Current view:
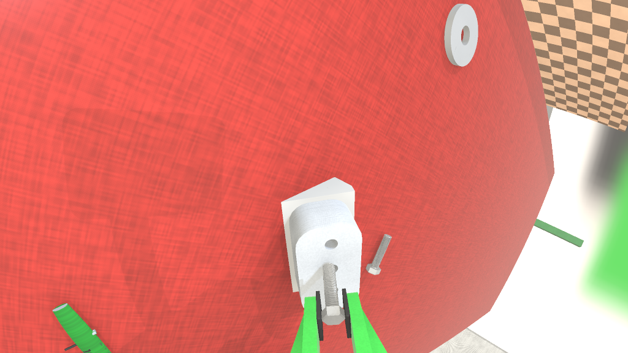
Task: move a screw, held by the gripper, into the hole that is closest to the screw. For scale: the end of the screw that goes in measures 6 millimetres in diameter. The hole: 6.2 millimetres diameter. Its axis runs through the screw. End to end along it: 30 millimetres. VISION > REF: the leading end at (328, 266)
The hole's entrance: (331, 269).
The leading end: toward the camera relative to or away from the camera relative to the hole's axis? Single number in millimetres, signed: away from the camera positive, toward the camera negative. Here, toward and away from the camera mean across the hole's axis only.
-3.8
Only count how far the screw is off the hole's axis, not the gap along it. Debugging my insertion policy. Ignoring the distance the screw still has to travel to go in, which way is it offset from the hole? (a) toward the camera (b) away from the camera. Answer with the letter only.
a
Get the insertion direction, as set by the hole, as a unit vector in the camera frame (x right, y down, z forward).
[-0.21, -0.47, 0.86]
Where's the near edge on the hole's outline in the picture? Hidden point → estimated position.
(330, 265)
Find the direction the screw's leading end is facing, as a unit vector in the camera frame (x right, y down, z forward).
[-0.05, -0.57, 0.82]
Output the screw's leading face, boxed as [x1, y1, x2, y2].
[322, 262, 334, 270]
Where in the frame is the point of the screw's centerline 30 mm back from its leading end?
(333, 320)
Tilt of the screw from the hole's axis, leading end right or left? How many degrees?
Right, 10.5°
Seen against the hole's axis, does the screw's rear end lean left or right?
Left
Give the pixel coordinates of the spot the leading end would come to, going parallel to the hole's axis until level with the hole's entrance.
(327, 265)
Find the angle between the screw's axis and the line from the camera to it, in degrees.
50.9°
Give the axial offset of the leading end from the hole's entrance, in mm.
1.0 mm
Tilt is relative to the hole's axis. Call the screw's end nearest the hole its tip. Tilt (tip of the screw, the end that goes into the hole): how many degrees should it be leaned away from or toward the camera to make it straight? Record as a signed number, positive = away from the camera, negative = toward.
4.0°
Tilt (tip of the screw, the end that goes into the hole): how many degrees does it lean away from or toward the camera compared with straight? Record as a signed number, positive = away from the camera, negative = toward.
-4.0°
